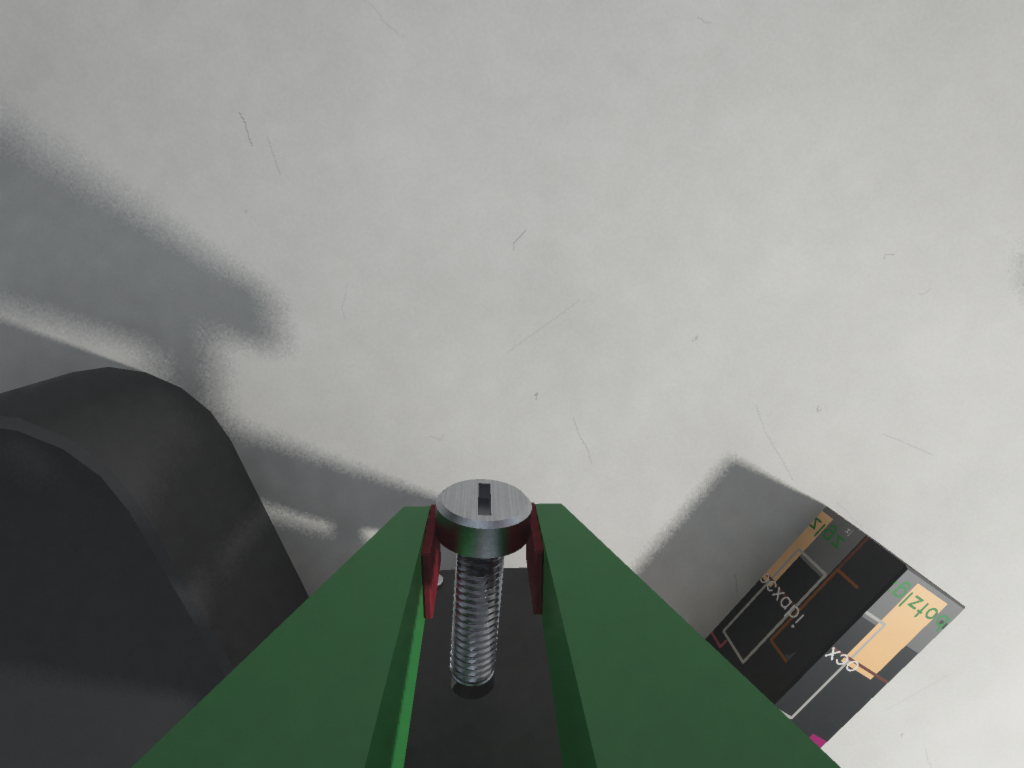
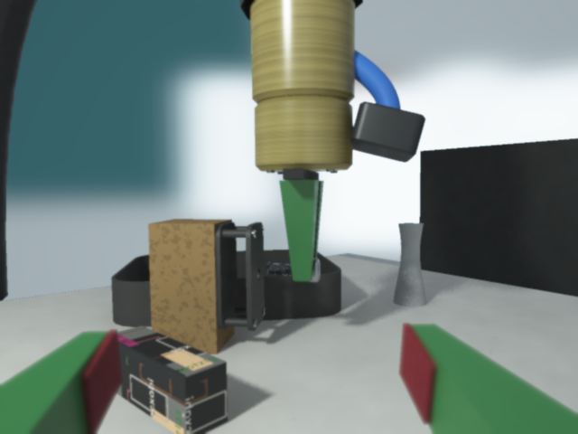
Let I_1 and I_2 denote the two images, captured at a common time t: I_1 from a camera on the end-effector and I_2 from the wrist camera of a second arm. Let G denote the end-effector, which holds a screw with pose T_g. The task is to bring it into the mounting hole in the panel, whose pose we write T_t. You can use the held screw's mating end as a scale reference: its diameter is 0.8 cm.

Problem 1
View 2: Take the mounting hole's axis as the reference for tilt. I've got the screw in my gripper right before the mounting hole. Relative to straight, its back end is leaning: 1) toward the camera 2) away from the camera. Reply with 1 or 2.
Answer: 1
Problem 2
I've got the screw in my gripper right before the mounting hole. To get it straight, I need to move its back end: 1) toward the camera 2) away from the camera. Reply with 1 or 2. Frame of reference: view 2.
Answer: 2
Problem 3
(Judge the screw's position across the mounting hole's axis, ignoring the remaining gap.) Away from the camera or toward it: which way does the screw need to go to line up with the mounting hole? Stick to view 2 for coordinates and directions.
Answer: away
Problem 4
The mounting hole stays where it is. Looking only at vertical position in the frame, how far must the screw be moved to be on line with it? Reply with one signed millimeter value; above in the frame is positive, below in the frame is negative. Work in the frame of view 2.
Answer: -3.9 mm
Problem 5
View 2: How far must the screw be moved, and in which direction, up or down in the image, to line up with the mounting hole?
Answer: 3.9 mm down
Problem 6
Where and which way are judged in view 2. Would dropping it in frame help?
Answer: Yes
